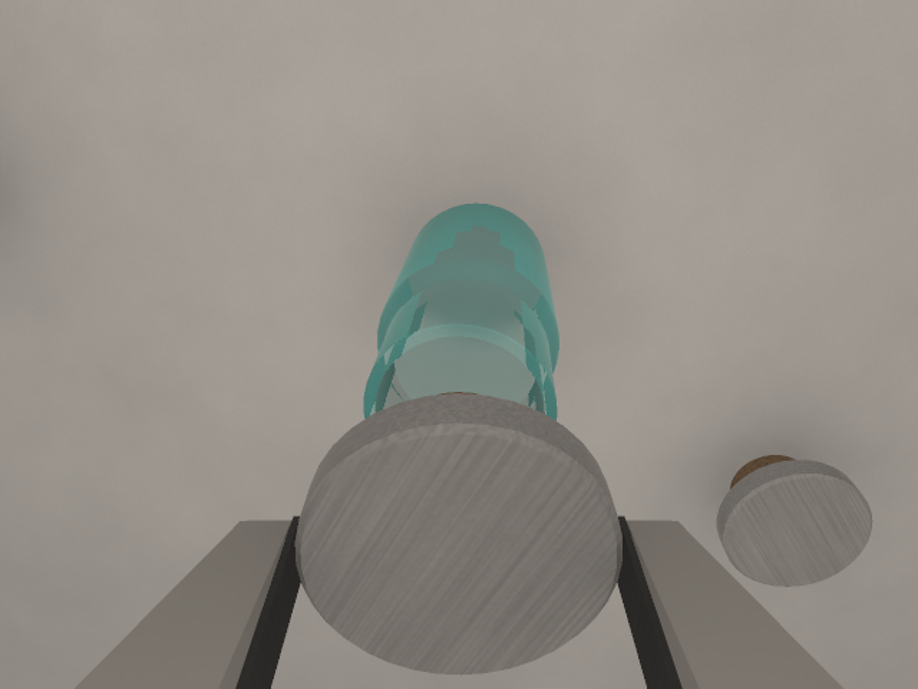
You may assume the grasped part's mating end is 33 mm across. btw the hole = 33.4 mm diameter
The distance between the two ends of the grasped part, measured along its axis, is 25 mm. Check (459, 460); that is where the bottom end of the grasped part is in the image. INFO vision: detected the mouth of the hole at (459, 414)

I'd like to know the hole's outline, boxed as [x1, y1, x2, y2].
[375, 337, 544, 483]

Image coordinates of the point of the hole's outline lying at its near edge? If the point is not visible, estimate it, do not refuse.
(468, 337)

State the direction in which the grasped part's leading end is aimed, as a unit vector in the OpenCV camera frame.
[0.00, -0.44, 0.90]

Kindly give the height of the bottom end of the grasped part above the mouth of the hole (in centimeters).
1.6 cm

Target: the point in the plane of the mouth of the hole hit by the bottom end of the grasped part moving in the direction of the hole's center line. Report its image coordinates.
(464, 413)

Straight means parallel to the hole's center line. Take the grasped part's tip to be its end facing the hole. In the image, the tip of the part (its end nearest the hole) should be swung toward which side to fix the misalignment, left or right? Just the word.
right

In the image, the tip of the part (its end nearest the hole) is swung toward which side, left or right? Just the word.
left

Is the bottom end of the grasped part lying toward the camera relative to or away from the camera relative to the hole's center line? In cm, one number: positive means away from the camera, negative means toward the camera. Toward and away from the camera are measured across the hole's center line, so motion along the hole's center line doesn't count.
0.0

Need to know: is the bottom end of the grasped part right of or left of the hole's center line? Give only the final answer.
Right

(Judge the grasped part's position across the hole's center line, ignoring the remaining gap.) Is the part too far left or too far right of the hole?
right
